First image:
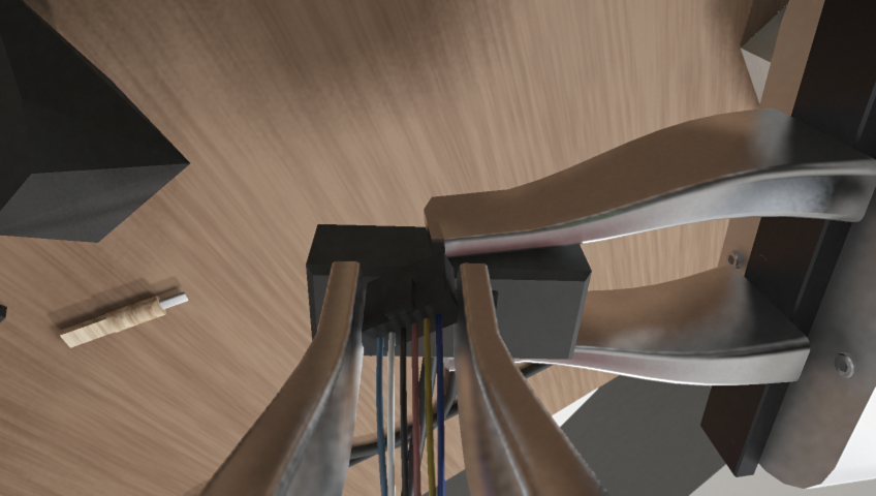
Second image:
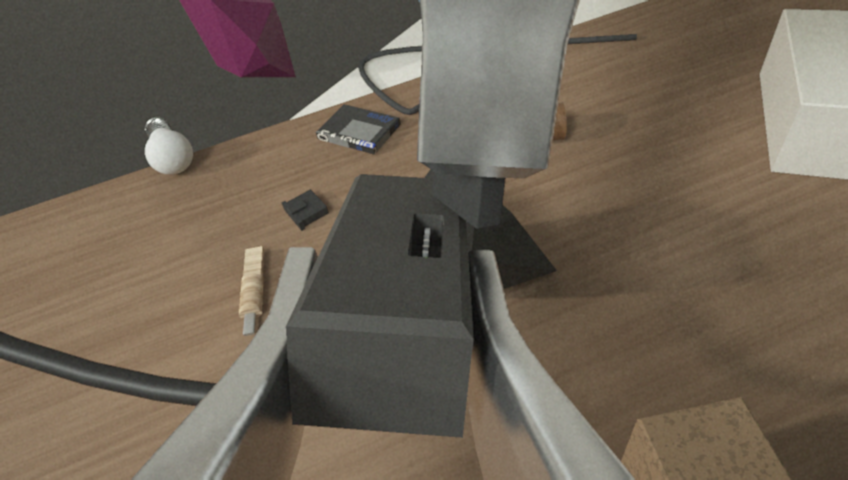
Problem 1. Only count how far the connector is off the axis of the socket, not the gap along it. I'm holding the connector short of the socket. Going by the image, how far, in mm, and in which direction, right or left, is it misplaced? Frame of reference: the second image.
5.6 mm, right
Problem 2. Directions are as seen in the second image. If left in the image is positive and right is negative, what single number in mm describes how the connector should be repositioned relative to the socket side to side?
+5.6 mm
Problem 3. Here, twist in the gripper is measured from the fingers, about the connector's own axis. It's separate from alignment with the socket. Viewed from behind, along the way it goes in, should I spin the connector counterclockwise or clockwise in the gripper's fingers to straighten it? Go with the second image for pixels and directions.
clockwise
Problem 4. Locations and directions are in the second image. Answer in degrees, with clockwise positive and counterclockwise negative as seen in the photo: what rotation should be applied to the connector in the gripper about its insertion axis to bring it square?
+28°
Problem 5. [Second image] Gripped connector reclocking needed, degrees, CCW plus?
-28°
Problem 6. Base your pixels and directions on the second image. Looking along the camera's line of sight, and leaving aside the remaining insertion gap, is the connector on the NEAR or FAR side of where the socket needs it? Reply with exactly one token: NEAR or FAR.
FAR
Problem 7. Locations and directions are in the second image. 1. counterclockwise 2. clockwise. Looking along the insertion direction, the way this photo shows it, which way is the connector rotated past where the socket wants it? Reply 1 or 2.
1
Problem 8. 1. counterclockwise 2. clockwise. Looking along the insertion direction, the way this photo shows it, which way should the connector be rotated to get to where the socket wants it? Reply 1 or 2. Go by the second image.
2
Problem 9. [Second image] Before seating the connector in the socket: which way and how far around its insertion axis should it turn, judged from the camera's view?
clockwise 28°
